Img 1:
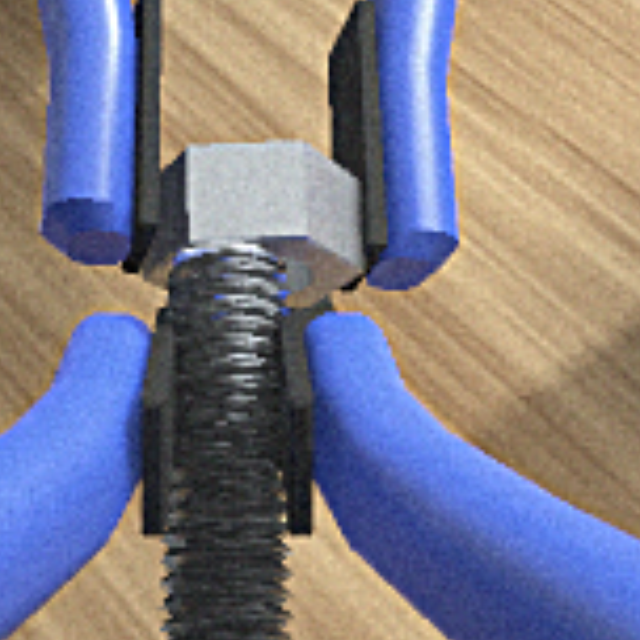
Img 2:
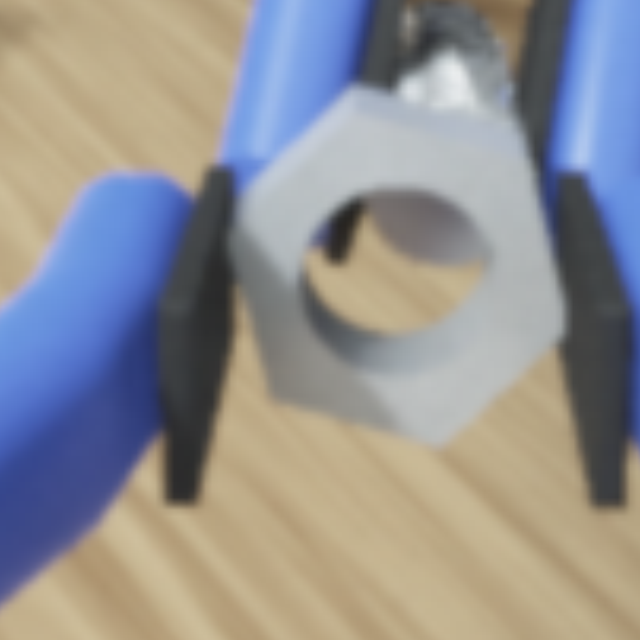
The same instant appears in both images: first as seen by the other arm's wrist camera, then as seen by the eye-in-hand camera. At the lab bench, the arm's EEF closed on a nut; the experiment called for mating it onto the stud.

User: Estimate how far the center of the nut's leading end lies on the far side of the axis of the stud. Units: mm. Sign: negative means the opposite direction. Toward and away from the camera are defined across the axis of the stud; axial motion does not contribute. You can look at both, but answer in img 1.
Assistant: +3.7
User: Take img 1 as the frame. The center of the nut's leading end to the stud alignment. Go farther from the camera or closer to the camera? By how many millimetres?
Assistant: Closer, 3.7 mm
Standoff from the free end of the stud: 0.4 mm
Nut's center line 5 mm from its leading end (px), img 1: (251, 222)
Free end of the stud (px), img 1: (226, 265)
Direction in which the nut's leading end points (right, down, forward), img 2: [-0.01, -0.19, 0.98]
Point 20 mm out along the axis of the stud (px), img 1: (226, 52)
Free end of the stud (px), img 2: (447, 187)
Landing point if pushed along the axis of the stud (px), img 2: (395, 241)
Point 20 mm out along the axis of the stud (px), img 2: (456, 289)
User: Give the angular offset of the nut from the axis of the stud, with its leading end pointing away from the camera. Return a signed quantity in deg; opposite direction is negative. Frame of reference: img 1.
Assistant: +2
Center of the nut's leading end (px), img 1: (252, 278)
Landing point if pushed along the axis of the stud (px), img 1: (252, 282)
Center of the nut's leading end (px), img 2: (395, 243)
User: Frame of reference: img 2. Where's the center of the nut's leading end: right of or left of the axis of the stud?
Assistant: Left
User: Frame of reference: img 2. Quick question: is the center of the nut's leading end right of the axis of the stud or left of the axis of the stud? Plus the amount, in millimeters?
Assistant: Left, 2.9 mm
